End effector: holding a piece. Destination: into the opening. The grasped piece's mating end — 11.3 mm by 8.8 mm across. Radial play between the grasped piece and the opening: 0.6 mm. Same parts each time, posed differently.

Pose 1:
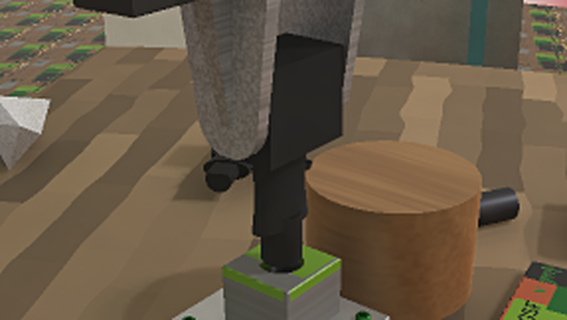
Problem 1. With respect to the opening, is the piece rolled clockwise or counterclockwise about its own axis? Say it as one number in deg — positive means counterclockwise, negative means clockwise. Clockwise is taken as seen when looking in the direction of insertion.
0.0
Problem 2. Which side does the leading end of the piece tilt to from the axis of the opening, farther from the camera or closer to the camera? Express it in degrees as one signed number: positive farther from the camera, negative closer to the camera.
0.0
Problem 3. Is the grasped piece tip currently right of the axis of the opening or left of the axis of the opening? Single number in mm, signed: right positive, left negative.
0.0

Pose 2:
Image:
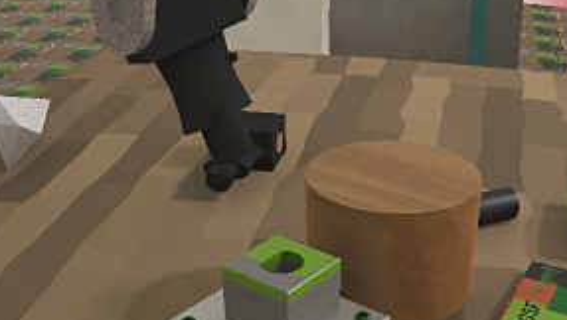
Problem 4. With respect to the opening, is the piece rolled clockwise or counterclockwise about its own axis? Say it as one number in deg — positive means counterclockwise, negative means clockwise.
-21.8
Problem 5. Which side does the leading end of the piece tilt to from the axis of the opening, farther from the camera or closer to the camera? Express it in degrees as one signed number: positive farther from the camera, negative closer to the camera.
-6.6
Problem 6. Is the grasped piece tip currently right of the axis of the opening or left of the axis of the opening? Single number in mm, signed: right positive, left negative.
-11.7

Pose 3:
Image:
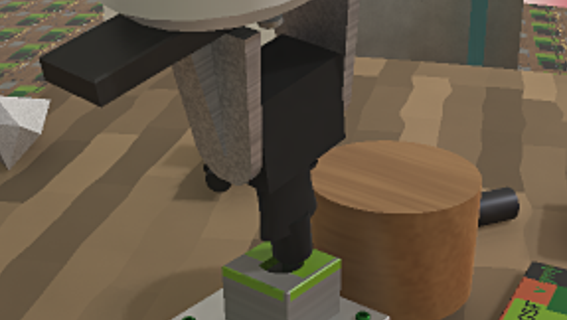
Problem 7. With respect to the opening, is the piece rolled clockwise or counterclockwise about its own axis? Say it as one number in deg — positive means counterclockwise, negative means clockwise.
-3.2
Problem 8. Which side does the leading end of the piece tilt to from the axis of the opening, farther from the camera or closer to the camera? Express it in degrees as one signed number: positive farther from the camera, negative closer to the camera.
12.6
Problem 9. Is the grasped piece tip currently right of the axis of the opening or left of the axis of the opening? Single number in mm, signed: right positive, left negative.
3.1

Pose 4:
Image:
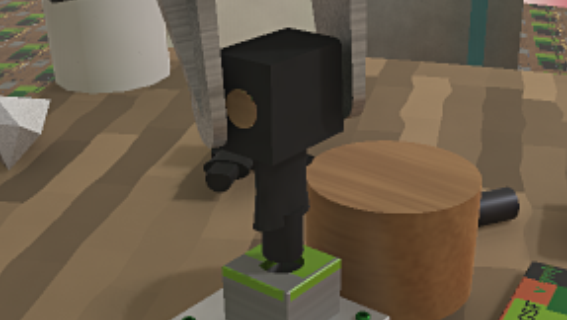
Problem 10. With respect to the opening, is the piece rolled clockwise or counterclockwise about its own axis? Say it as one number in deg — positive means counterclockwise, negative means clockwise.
0.0
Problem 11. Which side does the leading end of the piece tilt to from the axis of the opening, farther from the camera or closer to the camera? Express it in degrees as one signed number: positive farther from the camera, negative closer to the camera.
0.0
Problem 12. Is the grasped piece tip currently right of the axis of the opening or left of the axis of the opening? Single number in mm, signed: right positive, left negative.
0.4
